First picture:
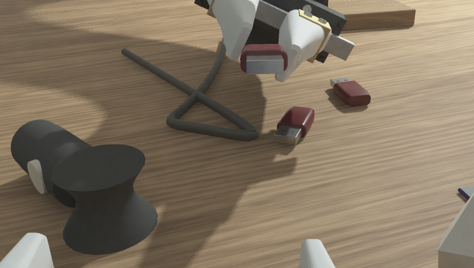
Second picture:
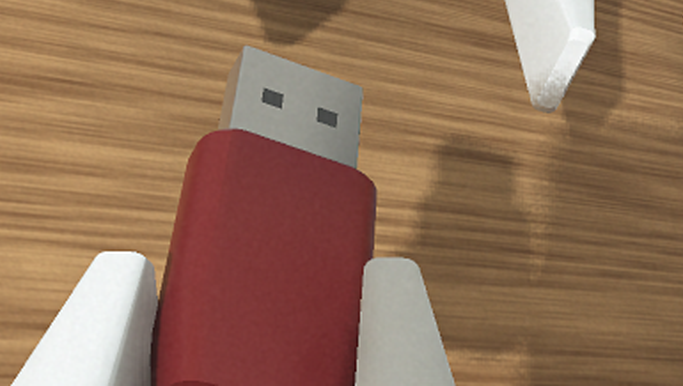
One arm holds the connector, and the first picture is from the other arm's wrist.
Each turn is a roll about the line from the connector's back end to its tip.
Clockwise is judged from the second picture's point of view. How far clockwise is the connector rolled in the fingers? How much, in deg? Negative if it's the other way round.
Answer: 25

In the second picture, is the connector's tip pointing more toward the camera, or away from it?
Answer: Away
